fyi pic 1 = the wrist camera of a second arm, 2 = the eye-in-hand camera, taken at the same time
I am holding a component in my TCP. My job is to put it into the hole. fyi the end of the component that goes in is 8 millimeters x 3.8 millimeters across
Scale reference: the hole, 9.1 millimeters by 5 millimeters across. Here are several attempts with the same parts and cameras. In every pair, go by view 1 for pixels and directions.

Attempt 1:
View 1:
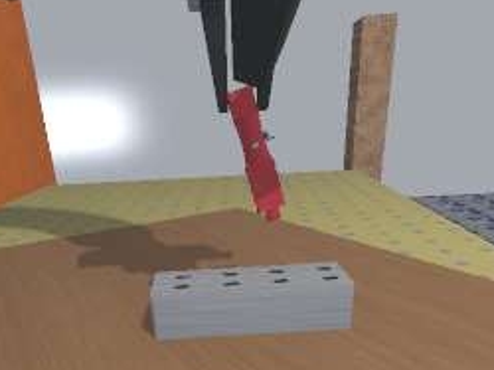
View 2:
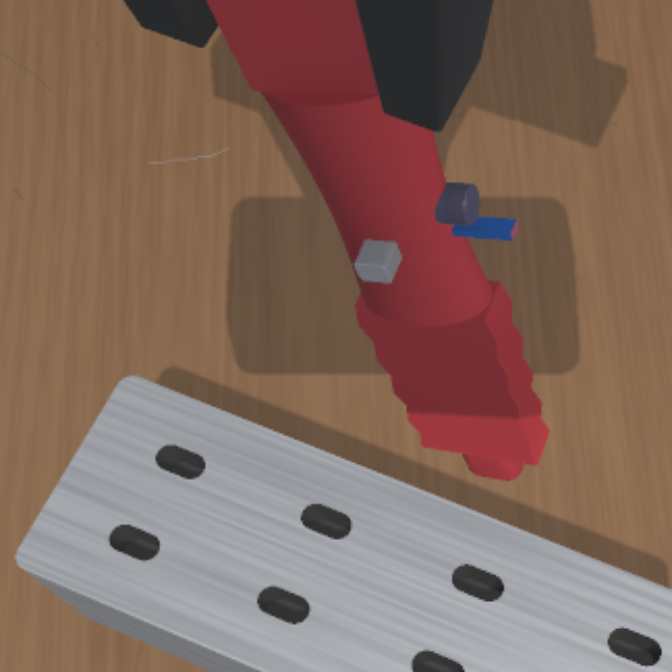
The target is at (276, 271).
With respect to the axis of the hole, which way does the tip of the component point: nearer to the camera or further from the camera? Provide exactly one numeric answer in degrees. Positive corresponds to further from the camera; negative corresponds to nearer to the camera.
2.3

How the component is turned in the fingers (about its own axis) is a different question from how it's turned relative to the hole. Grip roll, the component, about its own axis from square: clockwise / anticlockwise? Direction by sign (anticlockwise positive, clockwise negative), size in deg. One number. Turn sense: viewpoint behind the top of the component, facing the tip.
4.5

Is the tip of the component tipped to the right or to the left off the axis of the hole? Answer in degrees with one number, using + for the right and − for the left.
15.5
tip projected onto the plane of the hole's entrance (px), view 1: (274, 268)
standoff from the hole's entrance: 0.0297 m

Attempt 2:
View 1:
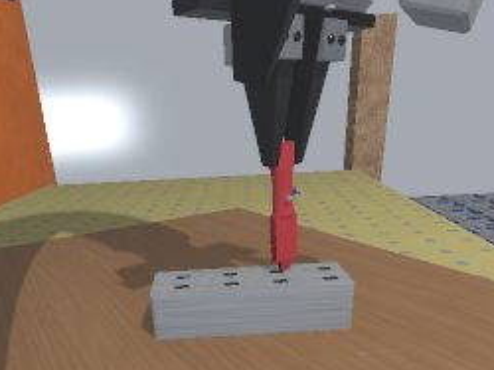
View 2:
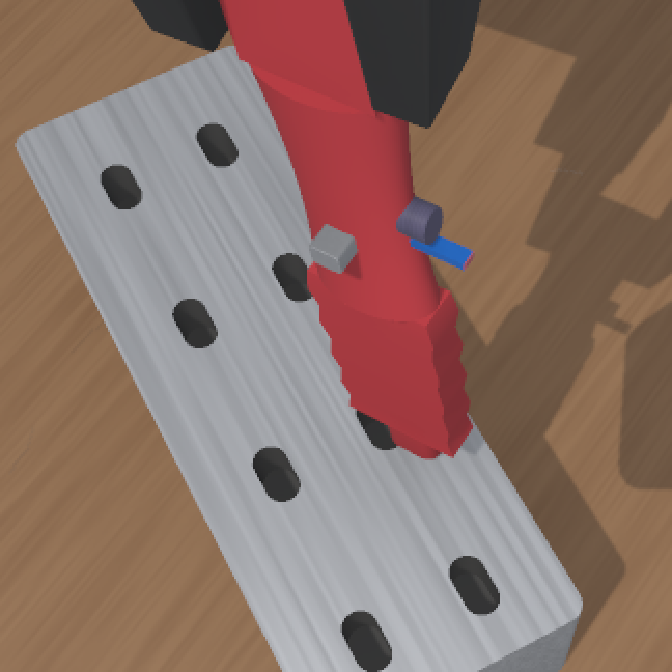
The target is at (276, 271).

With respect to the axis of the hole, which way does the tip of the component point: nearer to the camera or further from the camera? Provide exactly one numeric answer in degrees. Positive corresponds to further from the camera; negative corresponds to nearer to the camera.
2.6

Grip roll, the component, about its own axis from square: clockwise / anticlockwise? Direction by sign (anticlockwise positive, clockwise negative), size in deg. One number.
-7.6

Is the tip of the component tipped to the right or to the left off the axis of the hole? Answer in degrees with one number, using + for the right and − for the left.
2.4
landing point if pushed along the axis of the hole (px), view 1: (284, 269)
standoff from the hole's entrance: 0.0004 m

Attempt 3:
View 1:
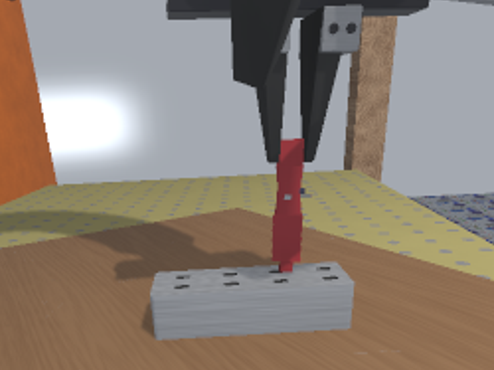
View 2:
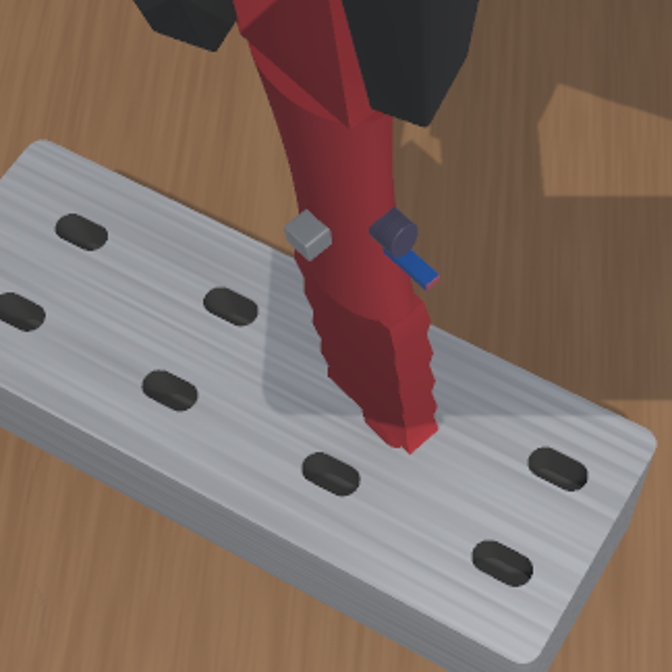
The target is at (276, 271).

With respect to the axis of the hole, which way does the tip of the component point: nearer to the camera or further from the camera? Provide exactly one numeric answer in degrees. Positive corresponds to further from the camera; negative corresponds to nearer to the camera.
-0.4

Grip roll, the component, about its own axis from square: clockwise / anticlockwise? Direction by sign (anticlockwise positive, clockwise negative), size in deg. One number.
-22.4

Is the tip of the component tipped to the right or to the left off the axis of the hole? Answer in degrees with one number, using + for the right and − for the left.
-1.3
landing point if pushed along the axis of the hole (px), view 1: (285, 275)
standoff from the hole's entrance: 0.0024 m

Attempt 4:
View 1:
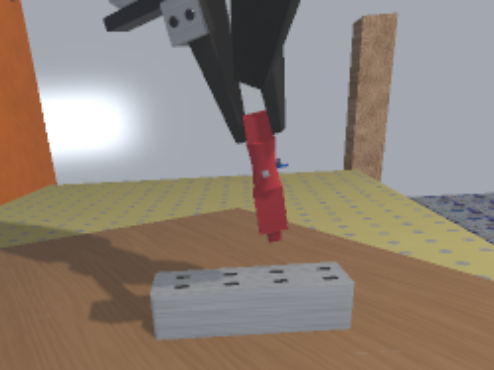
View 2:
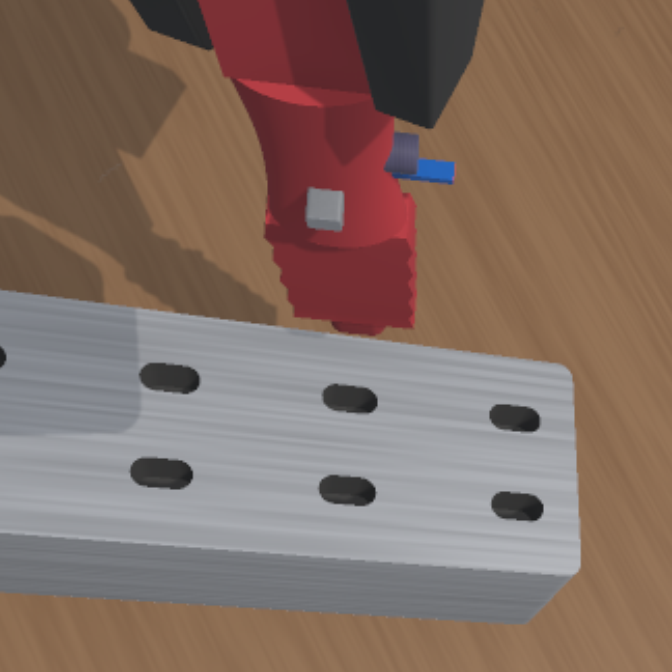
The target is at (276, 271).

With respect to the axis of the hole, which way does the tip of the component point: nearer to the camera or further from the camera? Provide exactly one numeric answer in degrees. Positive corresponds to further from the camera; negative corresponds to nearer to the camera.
17.1

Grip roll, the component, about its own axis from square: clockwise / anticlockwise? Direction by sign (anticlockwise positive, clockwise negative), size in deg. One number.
18.2

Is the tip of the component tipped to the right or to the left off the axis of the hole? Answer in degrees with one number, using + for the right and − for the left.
7.4
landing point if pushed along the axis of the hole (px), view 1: (275, 271)
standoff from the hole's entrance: 0.0191 m

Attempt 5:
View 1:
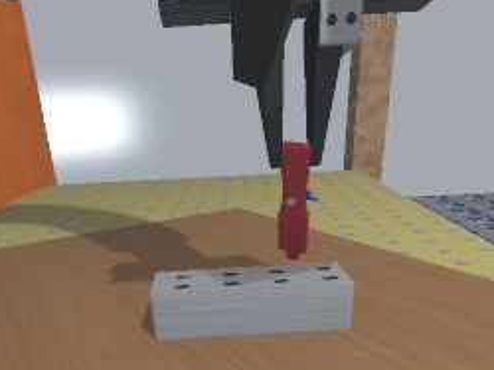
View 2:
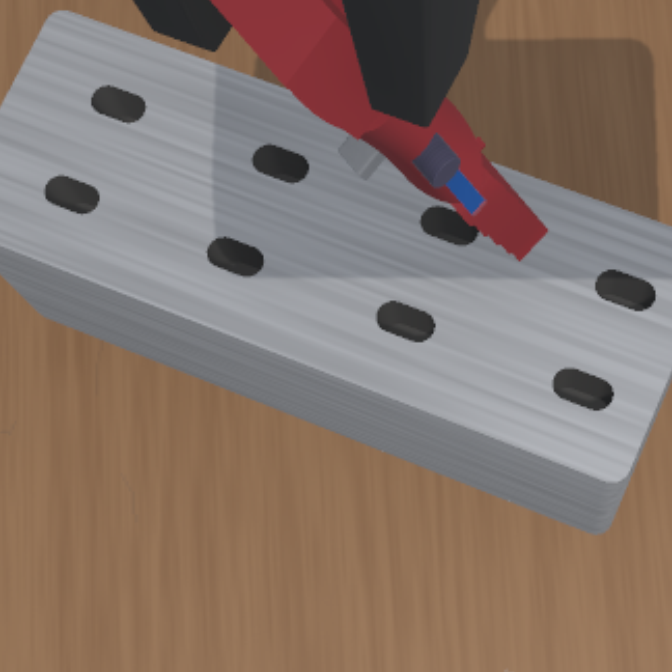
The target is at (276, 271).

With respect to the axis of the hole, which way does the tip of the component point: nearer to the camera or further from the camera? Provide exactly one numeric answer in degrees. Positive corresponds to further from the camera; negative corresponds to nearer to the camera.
25.7

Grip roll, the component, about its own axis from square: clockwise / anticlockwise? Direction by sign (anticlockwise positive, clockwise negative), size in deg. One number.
-26.8

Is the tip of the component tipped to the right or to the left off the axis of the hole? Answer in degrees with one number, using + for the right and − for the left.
0.0
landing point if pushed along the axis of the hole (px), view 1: (291, 270)
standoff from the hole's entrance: 0.0082 m

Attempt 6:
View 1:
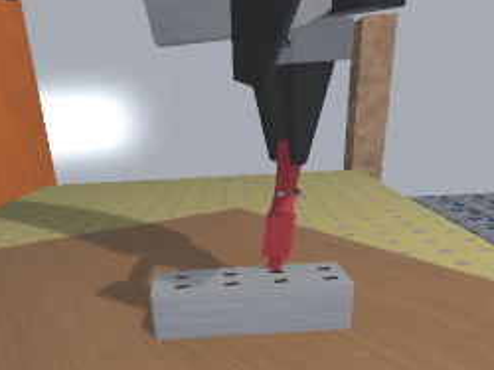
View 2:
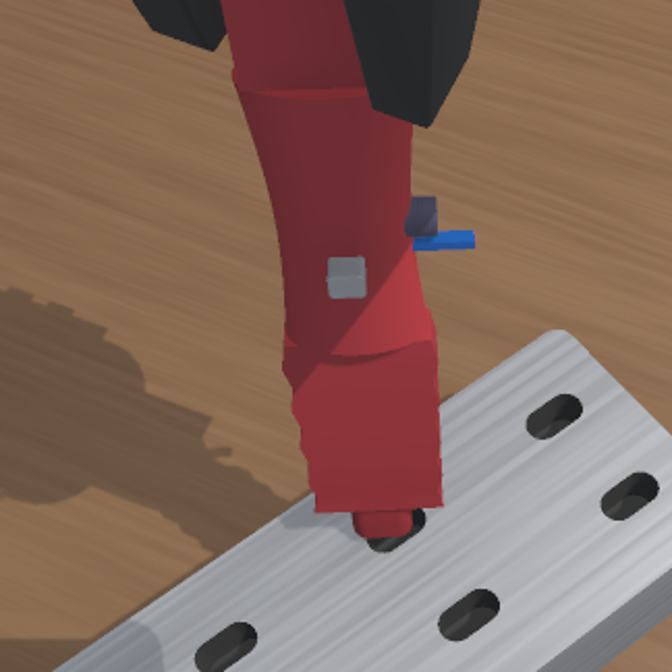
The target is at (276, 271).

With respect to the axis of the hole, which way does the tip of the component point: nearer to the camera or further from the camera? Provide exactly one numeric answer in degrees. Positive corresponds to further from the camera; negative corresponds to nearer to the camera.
-9.1

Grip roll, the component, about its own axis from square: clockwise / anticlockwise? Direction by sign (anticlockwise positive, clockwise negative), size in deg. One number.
26.6

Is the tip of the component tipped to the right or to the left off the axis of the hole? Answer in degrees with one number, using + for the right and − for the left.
-7.9
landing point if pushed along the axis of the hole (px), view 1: (273, 271)
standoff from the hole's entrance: 0.0017 m
